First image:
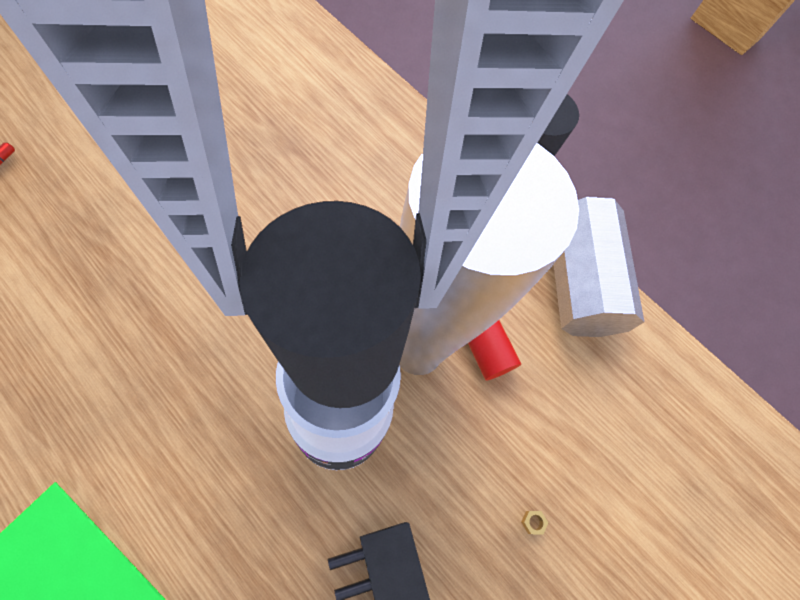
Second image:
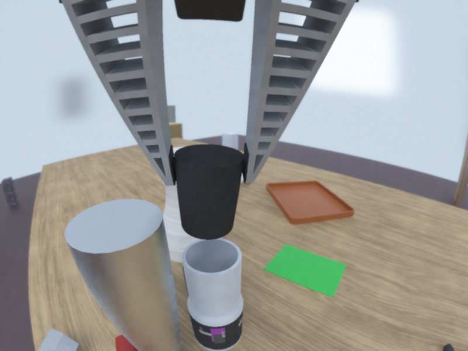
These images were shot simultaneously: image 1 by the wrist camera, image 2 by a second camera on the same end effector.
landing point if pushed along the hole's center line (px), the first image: x=343, y=373
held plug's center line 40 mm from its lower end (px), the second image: x=209, y=156
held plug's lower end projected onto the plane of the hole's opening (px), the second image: x=209, y=254
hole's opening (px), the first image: x=338, y=374
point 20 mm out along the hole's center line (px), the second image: x=210, y=228
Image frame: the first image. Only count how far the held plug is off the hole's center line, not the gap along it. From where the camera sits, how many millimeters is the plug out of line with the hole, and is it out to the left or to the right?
1 mm, to the right
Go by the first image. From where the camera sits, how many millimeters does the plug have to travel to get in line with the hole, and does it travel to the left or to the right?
1 mm, to the left
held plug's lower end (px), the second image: x=207, y=222
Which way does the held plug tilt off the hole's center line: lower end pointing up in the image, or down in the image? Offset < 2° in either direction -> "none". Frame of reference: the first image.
down
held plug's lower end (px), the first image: x=343, y=351
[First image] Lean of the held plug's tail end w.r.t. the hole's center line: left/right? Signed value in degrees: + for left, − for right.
4.1
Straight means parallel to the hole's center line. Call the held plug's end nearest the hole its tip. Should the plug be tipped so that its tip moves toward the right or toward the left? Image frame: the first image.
Its tip should move toward the left.
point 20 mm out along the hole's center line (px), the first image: x=338, y=356
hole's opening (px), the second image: x=211, y=254
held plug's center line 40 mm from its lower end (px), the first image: x=331, y=276
